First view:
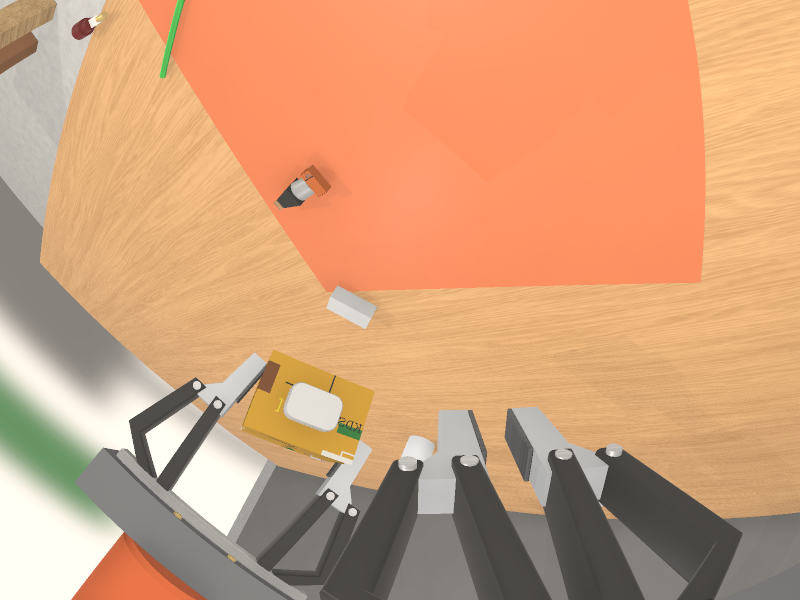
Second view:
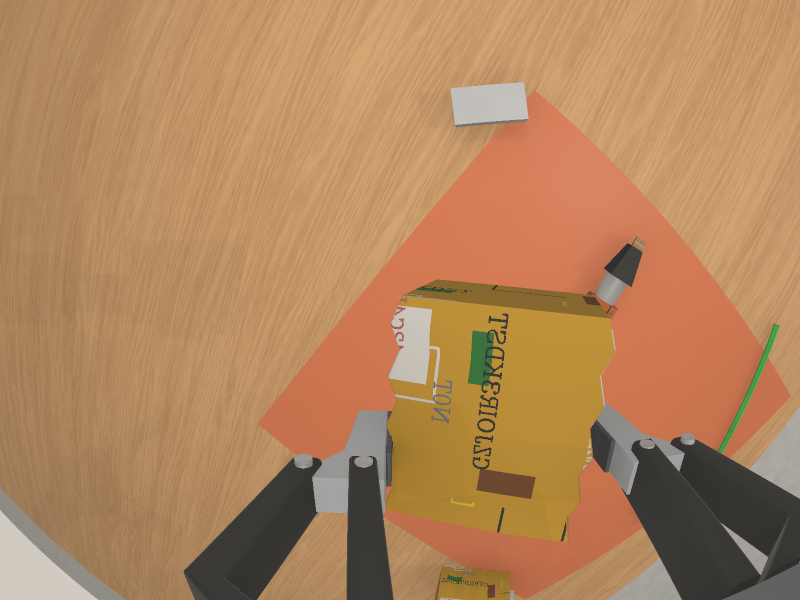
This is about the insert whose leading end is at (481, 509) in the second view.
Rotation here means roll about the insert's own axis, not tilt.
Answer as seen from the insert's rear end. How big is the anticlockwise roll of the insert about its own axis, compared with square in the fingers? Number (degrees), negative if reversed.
-19
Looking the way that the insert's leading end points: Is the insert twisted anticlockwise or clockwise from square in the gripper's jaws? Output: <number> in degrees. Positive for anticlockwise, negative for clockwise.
-19
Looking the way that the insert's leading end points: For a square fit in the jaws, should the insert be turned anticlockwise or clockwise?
anticlockwise
